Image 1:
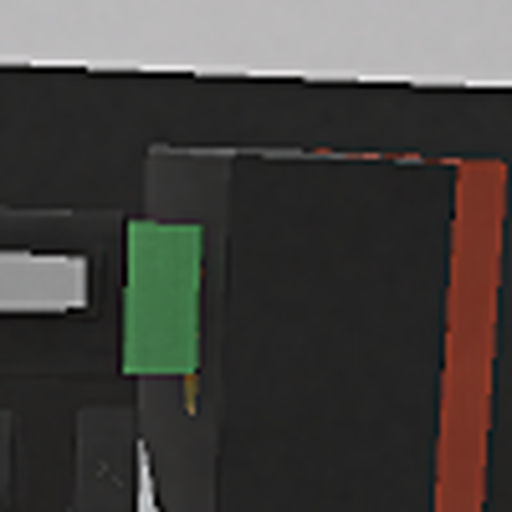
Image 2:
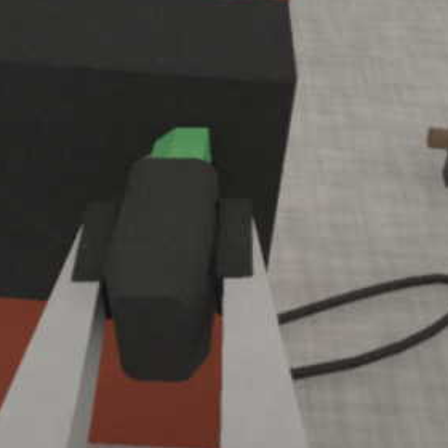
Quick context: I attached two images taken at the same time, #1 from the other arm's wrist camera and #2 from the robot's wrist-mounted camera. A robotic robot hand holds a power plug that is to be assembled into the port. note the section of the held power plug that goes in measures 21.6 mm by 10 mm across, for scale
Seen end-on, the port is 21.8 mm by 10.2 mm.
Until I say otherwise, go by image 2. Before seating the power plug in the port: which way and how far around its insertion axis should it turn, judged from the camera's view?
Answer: clockwise 7.5°
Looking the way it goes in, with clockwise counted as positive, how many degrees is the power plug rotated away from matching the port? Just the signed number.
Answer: -7.5
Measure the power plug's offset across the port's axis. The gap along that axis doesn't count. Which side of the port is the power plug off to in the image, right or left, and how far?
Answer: Right, 4.6 mm
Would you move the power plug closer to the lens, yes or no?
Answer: No
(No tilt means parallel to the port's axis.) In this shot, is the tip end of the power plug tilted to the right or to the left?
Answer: It's tilted to the right.
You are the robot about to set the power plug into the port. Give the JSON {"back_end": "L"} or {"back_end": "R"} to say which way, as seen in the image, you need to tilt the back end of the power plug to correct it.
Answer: {"back_end": "R"}
